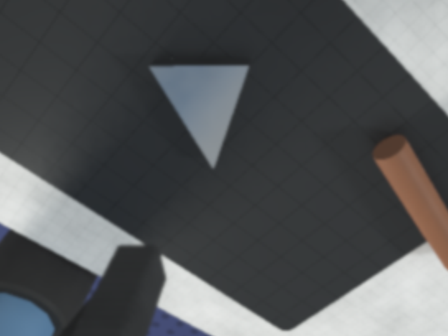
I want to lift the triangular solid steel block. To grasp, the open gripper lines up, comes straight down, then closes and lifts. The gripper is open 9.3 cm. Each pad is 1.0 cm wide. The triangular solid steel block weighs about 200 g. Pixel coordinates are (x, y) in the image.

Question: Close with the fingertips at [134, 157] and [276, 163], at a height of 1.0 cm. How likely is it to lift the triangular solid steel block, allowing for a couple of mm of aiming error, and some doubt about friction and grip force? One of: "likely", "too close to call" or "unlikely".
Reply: too close to call
